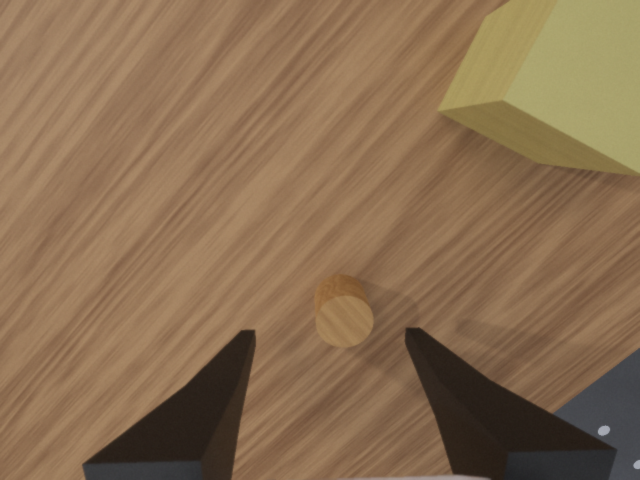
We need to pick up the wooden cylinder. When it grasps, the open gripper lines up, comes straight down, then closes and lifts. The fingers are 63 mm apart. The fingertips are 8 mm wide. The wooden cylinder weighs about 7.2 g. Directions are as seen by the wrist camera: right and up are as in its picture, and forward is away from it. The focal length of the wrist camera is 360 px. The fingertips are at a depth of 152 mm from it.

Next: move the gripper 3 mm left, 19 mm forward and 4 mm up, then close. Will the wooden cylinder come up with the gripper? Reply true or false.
true

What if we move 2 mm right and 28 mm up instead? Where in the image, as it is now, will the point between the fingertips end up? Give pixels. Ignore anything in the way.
(336, 269)

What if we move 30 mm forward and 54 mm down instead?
(329, 427)

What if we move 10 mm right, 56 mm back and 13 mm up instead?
(376, 342)
